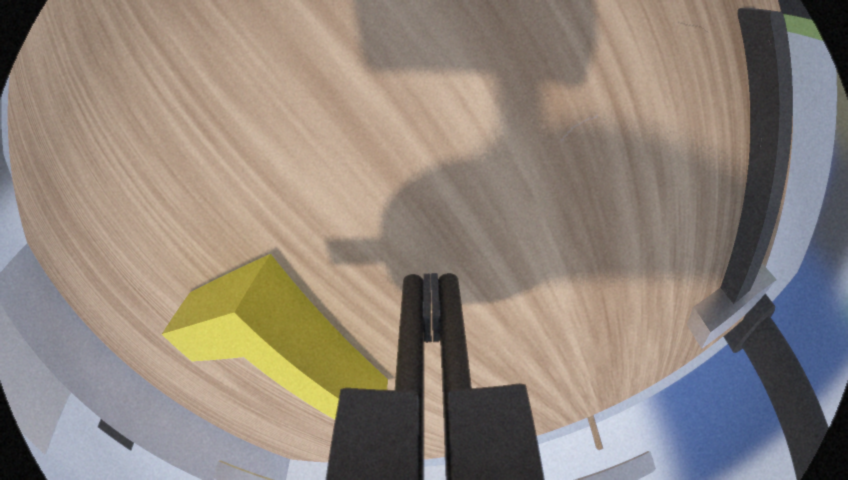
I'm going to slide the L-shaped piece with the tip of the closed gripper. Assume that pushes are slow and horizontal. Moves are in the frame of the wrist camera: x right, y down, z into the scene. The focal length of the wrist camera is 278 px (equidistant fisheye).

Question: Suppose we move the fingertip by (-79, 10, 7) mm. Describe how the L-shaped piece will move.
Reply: It slides, and turns counterclockwise by about 25° (seen from above).
